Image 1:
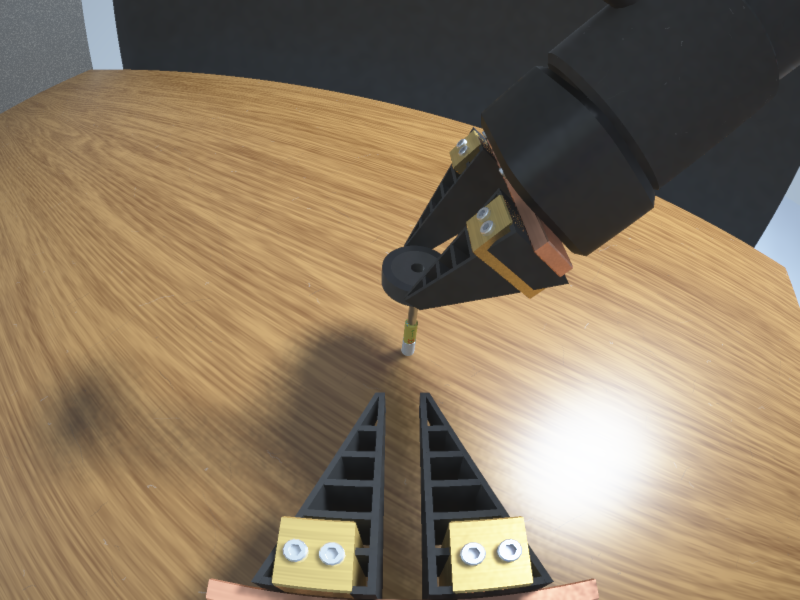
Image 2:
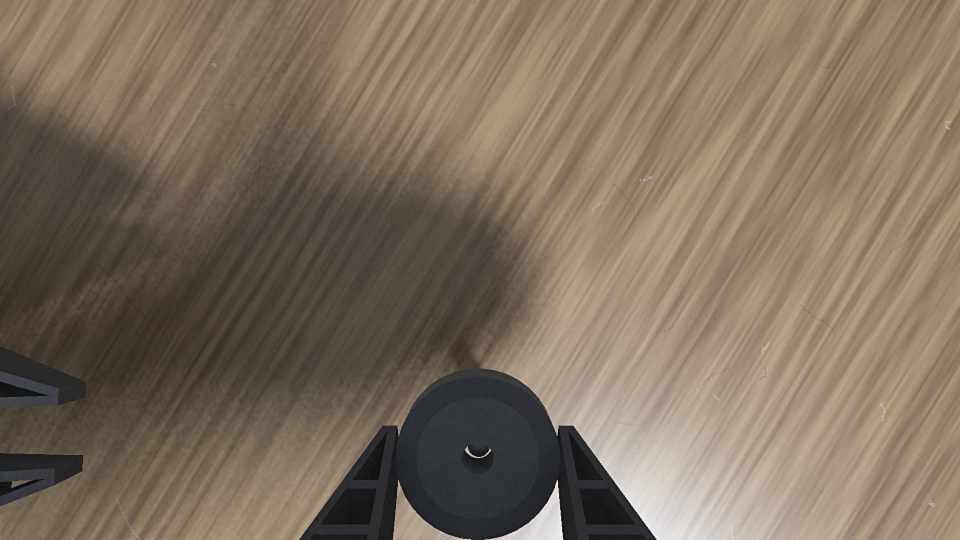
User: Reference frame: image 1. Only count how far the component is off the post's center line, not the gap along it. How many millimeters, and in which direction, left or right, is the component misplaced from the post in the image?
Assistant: 1 mm, left
